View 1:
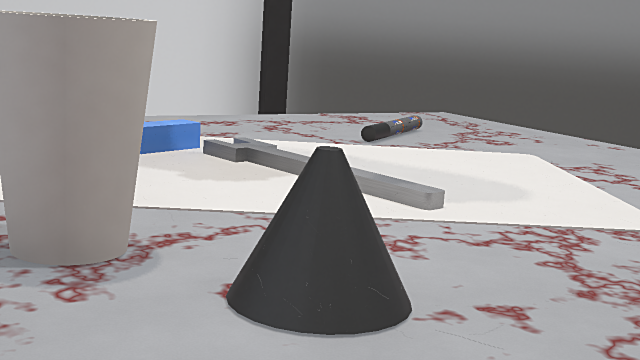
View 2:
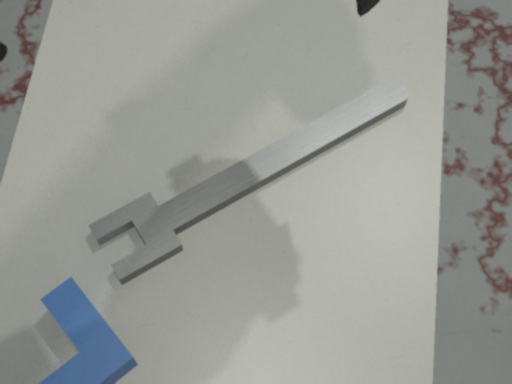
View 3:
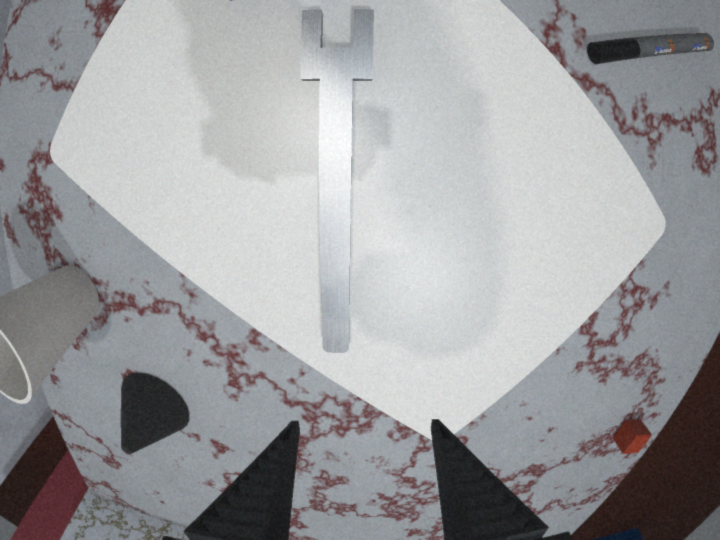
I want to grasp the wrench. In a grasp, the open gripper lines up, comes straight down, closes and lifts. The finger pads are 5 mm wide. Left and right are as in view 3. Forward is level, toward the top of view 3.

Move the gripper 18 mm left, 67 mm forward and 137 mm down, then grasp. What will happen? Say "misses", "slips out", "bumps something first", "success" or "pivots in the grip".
success

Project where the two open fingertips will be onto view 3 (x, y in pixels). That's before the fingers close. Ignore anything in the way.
[297, 178] and [373, 176]

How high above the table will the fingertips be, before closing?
8 mm

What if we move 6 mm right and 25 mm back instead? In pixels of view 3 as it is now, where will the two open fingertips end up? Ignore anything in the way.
[320, 466] and [437, 463]

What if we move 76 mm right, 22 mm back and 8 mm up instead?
[495, 471] and [593, 452]

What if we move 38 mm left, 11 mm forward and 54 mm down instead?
[236, 322] and [334, 323]

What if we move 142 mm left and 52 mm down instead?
[82, 332] and [144, 337]
